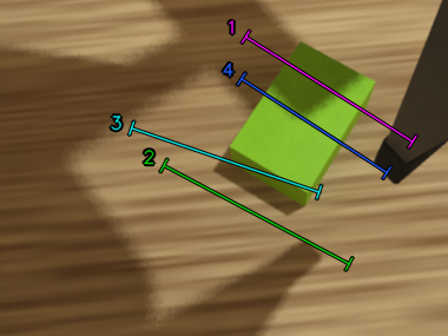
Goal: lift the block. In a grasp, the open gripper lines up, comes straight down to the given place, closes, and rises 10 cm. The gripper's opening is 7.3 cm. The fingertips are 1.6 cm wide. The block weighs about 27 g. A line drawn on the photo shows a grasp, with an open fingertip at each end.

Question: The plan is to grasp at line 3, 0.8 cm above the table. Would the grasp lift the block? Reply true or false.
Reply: false
